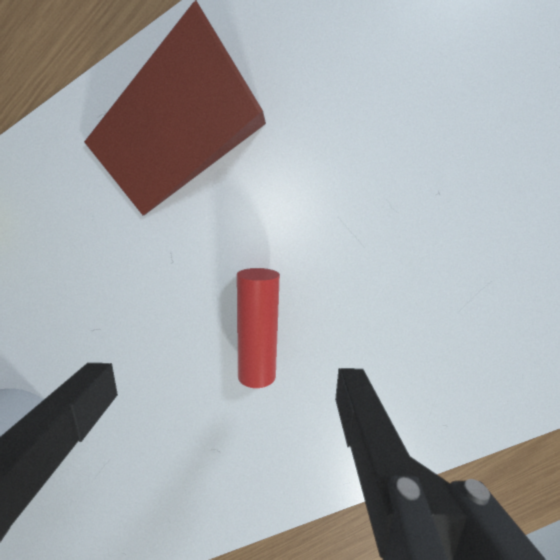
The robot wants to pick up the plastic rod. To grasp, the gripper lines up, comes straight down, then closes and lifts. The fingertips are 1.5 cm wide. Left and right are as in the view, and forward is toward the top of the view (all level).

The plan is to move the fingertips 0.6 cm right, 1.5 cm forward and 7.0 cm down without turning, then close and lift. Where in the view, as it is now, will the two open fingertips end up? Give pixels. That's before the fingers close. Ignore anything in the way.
[185, 282] and [327, 285]

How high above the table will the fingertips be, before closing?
1.4 cm

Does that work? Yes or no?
Yes

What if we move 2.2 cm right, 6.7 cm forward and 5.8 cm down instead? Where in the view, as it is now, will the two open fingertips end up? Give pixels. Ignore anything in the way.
[198, 192] and [366, 196]

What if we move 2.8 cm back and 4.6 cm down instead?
[168, 369] and [318, 373]

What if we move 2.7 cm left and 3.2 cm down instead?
[95, 337] and [269, 341]

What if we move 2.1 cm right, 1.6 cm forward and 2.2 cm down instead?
[184, 317] and [377, 321]

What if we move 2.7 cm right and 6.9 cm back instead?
[201, 506] and [386, 510]

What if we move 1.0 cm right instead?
[141, 379] and [362, 384]

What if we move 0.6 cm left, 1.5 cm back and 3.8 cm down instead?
[147, 356] and [309, 360]

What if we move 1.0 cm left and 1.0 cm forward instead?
[83, 356] and [311, 361]
